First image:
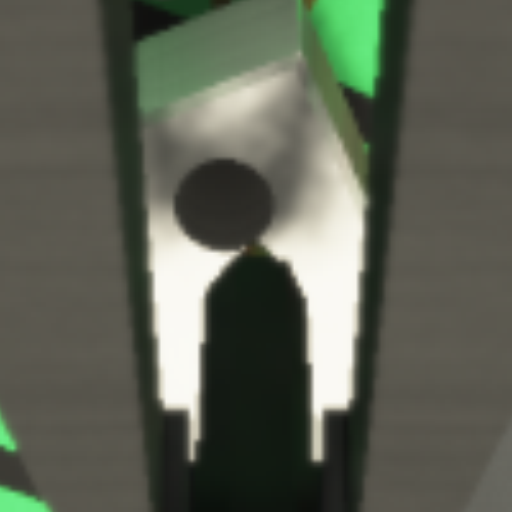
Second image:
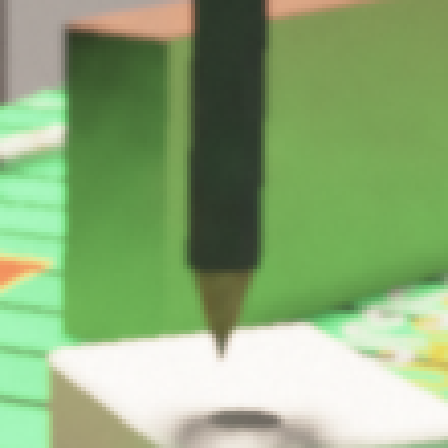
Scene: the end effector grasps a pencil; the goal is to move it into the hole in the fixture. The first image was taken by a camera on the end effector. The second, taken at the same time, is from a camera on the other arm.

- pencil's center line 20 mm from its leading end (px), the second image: x=224, y=214
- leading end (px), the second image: x=220, y=362
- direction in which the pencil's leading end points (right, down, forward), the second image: [0.02, 0.98, 0.20]
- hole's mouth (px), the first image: x=224, y=206
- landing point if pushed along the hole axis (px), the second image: x=219, y=412
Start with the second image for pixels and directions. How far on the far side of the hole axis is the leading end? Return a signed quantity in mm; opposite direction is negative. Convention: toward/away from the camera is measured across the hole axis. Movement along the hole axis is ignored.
+2.0
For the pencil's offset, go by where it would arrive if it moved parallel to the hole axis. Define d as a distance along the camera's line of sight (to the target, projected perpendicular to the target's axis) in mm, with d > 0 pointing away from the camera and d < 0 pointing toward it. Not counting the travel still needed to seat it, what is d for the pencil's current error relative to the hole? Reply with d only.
2.0
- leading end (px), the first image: x=255, y=245
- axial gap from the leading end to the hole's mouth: 7.1 mm
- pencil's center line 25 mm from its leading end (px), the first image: x=255, y=350
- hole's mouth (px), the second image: x=244, y=418
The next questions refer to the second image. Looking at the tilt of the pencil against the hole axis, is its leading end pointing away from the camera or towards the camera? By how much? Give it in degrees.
6° towards
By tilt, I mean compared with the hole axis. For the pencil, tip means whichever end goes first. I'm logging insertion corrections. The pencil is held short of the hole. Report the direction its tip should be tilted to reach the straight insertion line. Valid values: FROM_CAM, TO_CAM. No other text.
FROM_CAM
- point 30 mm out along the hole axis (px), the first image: x=219, y=295
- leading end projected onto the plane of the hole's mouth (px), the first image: x=255, y=225
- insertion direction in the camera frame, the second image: [0.03, 0.95, 0.30]
